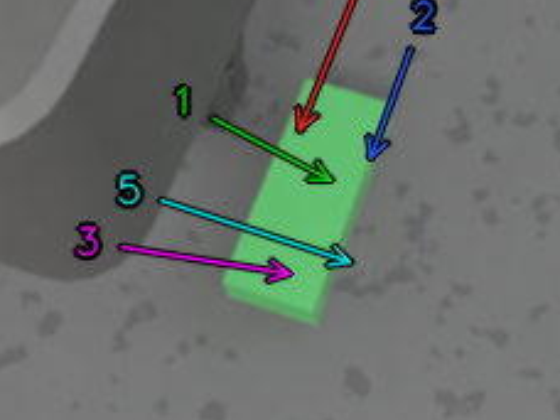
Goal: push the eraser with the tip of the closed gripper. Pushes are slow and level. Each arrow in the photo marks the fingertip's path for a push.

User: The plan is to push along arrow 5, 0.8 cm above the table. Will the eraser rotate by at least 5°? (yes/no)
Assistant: yes
